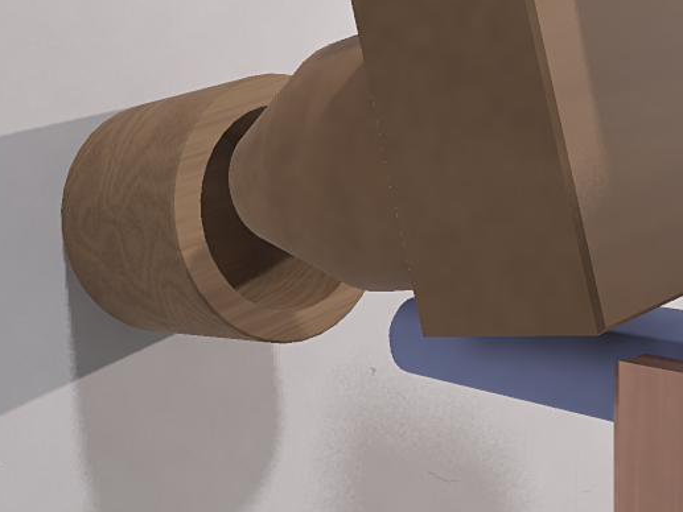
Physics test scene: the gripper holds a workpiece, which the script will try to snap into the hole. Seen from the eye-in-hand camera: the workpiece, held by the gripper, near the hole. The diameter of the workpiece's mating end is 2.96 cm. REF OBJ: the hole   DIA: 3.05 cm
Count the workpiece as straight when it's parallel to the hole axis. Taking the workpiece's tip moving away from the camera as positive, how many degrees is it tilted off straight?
-2°
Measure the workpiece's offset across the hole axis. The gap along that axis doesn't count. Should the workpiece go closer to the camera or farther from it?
Farther
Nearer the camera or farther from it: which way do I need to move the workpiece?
Farther from it.
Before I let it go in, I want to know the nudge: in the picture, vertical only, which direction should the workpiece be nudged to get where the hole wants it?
Down
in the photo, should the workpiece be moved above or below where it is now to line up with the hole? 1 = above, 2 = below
2
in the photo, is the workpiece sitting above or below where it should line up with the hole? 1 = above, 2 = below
1
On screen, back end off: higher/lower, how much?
Higher, 3°
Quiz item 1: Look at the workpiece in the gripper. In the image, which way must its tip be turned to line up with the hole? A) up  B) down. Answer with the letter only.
A
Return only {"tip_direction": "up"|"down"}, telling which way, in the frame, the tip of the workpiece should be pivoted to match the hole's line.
{"tip_direction": "up"}
